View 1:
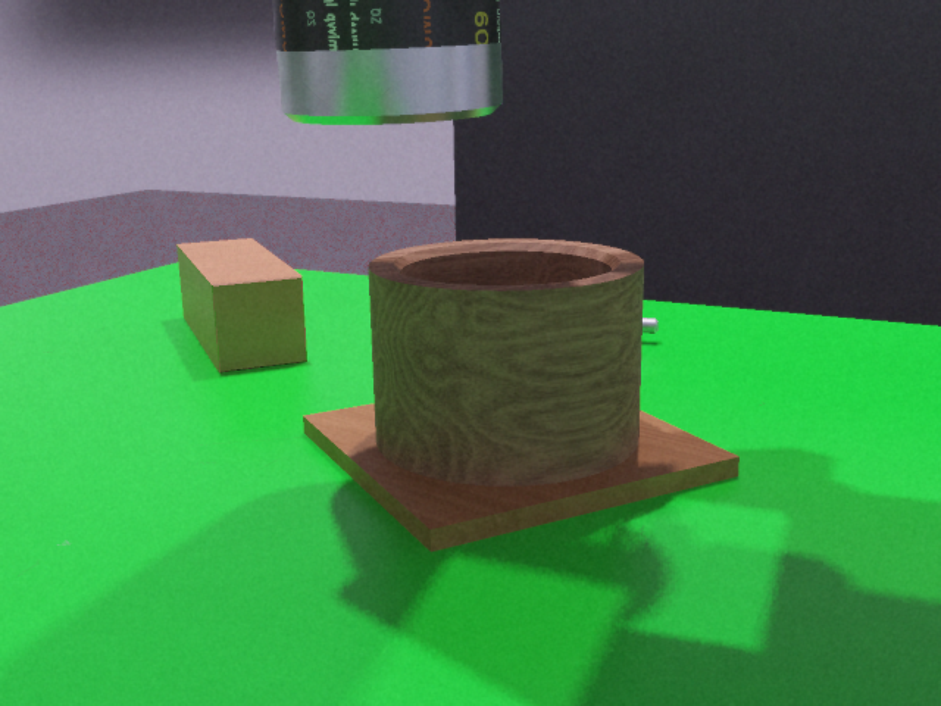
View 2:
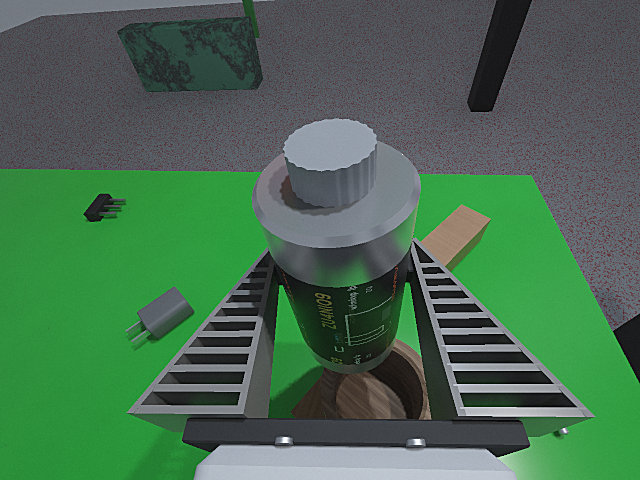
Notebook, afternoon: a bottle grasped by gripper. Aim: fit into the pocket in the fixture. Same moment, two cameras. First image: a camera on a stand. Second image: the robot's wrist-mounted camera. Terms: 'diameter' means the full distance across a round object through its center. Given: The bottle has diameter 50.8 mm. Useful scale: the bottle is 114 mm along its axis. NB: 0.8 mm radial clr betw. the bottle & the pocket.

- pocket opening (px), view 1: [505, 261]
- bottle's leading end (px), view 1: [393, 114]
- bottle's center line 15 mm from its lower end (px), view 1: [389, 47]
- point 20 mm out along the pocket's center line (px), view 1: [504, 180]
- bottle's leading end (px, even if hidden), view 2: [349, 327]
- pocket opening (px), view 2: [377, 388]
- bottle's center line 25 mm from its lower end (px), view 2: [346, 304]
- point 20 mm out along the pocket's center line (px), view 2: [380, 377]
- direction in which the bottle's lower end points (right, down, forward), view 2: [0.12, 0.65, 0.75]
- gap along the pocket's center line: 36.2 mm
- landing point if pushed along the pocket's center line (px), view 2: [349, 351]
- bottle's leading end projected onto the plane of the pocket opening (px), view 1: [399, 268]
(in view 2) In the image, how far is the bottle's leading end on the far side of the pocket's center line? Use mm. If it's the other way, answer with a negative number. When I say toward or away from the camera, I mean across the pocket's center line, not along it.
19.0
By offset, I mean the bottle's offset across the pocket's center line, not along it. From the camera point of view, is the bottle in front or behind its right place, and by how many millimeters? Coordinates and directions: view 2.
Behind, 19.0 mm
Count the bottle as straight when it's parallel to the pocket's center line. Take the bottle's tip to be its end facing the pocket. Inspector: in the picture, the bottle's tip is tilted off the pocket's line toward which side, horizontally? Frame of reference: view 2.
Right
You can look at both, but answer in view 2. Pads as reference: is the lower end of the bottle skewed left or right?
right
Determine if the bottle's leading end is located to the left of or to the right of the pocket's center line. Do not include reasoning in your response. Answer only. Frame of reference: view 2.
left
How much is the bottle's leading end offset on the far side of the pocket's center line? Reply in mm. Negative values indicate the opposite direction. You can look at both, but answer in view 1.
-6.2
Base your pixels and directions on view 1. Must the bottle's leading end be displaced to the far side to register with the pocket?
yes
